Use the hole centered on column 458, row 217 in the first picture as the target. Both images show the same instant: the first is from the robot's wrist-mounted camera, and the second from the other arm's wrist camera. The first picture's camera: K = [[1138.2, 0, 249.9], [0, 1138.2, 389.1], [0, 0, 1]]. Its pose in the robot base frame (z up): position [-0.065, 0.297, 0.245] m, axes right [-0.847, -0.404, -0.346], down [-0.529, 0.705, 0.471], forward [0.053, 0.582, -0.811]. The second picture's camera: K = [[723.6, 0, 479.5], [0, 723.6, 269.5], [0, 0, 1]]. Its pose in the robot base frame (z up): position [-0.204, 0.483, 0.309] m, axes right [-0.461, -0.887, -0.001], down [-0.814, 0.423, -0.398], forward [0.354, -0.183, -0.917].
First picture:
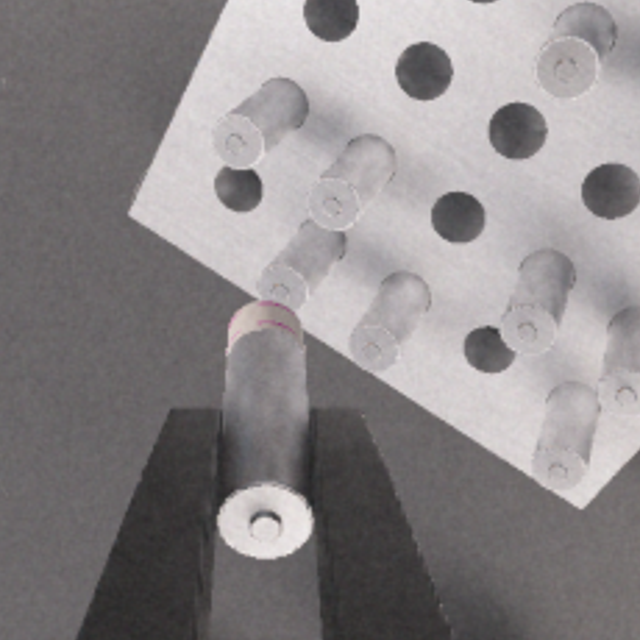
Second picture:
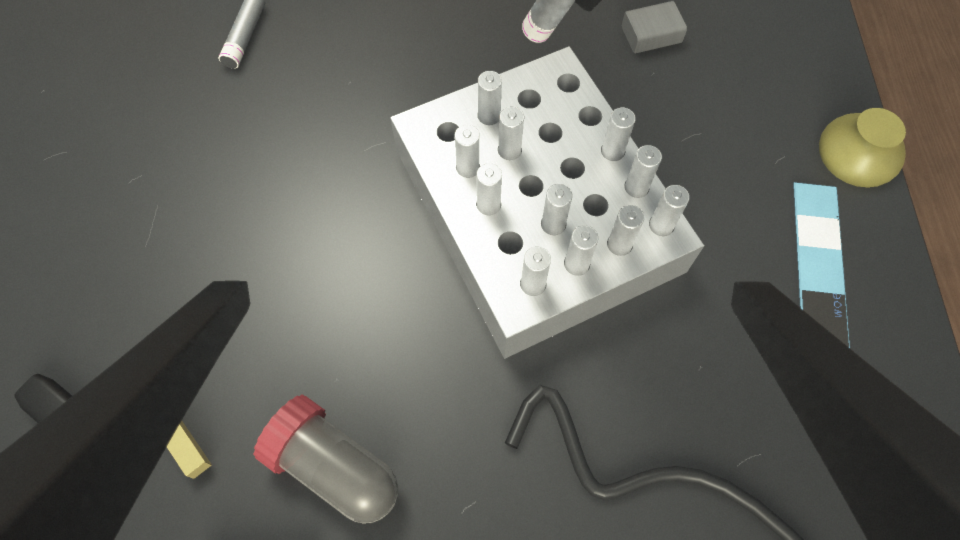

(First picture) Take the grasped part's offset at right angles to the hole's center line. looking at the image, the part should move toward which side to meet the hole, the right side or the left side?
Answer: the right side
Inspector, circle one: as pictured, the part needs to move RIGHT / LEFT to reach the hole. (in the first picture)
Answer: Right
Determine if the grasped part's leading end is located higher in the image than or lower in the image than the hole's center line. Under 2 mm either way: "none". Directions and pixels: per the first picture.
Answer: Higher
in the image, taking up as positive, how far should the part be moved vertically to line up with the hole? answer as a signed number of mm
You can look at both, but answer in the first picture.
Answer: -11.2 mm
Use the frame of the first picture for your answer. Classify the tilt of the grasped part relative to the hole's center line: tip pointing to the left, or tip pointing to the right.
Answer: Left
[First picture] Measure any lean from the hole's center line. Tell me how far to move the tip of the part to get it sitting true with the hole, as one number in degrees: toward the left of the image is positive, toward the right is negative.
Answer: -20°
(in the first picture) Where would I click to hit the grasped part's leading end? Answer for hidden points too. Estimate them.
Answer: (265, 332)
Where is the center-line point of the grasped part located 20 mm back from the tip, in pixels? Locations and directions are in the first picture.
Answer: (265, 406)
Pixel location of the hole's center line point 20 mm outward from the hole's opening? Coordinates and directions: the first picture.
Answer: (436, 255)
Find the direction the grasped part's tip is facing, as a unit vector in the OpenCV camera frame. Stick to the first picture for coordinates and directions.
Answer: [0.01, -0.50, 0.86]
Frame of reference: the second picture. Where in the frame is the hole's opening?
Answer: (531, 185)
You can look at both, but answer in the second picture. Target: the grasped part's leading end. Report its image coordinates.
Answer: (536, 29)
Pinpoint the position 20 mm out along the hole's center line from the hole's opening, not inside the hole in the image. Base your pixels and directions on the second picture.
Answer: (534, 161)
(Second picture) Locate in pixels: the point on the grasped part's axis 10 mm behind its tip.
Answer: (546, 14)
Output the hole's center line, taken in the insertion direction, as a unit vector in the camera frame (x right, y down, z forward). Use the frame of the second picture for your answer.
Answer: [0.00, 0.40, 0.92]
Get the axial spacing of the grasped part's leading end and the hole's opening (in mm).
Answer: 80.8 mm
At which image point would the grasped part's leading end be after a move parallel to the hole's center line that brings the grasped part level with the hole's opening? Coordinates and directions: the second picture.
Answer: (523, 154)
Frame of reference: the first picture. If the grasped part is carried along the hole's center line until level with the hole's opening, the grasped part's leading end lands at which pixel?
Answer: (402, 156)
